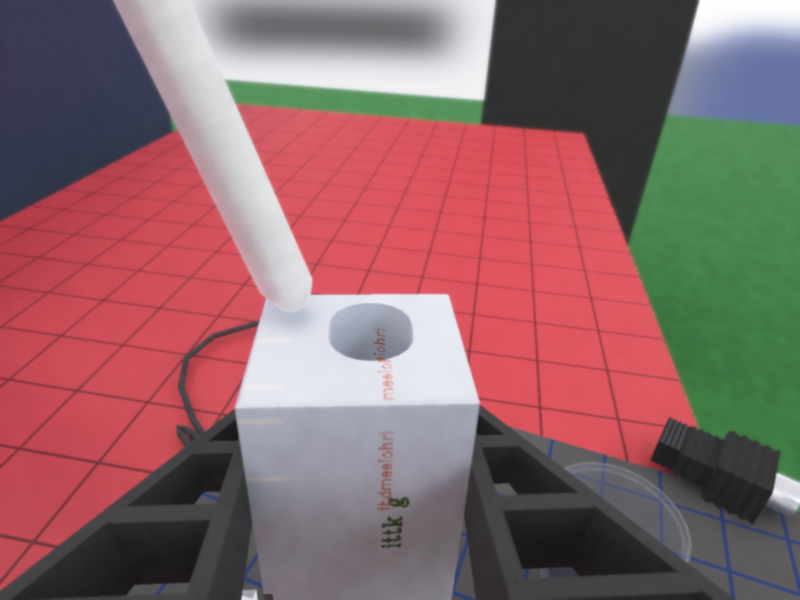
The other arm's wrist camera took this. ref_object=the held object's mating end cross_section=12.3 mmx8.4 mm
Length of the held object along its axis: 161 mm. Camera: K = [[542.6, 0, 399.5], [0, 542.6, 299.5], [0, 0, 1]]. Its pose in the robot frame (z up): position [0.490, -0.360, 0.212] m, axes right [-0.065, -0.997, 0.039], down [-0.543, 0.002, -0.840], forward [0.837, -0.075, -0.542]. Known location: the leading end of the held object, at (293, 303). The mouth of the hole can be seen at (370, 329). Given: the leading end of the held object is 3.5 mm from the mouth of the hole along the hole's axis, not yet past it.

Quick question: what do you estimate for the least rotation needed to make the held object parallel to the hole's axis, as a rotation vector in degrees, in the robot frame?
[19, -1, -1]
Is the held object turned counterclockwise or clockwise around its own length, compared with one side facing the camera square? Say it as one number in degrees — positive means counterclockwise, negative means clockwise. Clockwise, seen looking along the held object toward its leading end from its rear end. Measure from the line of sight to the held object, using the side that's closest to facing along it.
18
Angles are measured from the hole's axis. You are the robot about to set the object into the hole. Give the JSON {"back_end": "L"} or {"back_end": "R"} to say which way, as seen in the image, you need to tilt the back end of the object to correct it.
{"back_end": "R"}
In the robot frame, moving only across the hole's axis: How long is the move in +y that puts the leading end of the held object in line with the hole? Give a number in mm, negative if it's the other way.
-14.5
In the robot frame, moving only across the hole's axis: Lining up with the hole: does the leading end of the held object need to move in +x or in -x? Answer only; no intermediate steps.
-x
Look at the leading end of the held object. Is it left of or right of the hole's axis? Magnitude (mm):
left, 14.3 mm
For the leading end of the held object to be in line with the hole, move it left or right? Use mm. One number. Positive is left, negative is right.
-14.3
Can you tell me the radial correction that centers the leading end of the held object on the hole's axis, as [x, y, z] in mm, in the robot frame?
[-3.9, -14.5, 0.2]
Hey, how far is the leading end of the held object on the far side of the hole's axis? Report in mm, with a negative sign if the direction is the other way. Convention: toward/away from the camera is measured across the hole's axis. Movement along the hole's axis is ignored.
4.8
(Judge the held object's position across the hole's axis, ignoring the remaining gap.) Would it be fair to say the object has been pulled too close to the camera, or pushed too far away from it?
pushed
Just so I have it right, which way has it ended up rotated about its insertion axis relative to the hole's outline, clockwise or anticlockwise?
Anticlockwise
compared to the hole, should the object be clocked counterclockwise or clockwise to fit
clockwise
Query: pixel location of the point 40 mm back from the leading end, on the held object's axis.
(193, 89)
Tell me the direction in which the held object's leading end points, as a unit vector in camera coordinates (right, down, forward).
[0.29, 0.82, 0.49]
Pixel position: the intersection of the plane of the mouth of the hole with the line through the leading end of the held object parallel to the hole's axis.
(295, 318)
